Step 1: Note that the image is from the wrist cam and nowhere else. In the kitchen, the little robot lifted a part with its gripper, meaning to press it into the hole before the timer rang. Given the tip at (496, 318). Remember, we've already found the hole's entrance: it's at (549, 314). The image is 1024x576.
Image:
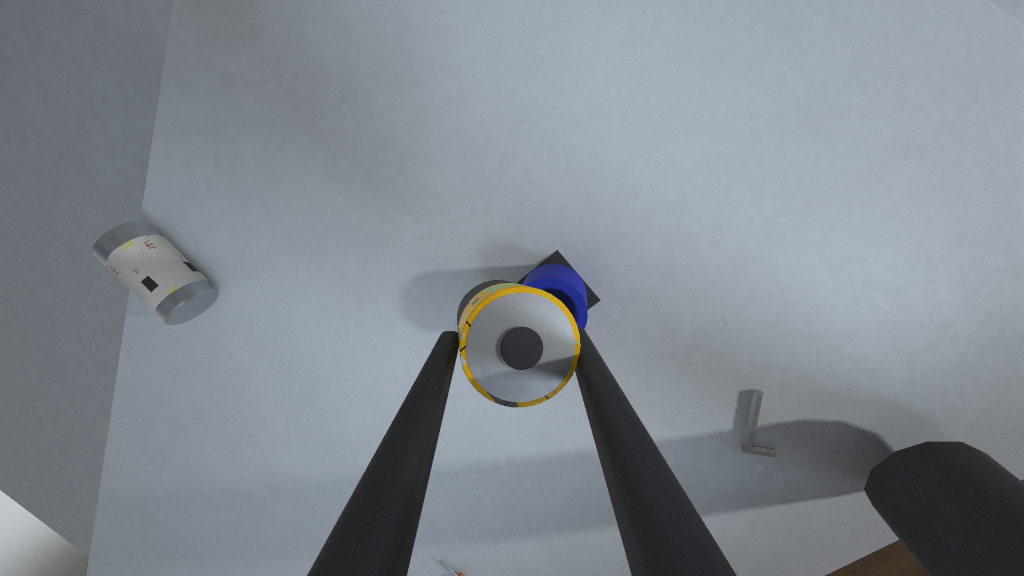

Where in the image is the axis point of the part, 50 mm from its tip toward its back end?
(514, 340)
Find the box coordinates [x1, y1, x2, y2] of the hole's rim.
[522, 288, 576, 339]
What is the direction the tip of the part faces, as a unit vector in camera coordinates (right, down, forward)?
[-0.13, -0.06, 0.99]
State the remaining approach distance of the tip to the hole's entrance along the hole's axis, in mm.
91 mm
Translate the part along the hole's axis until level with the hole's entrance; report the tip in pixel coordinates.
(524, 270)
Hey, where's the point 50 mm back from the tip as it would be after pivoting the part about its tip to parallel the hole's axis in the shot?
(462, 374)
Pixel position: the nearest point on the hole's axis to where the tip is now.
(533, 383)
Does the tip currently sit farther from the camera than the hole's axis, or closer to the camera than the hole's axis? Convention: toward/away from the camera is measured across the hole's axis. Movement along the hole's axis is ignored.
Closer
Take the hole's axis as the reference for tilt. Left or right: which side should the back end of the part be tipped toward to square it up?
Left
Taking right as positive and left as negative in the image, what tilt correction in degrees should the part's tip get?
13°
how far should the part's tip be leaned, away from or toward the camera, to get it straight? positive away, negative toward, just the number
-18°
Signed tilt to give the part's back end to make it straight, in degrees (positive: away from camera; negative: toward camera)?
+18°
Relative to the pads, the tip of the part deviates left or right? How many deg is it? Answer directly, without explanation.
Left, 9°
